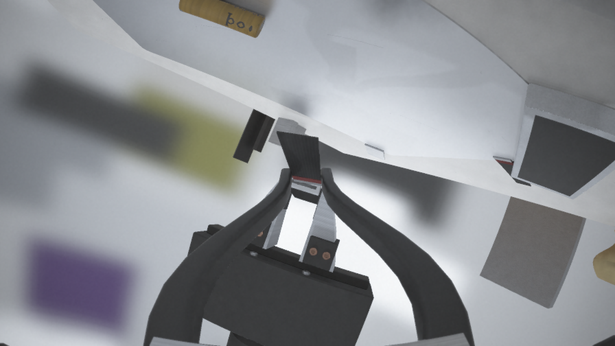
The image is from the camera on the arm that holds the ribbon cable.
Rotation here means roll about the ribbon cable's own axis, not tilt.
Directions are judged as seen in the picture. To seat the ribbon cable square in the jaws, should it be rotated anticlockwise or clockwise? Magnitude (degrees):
12° anticlockwise
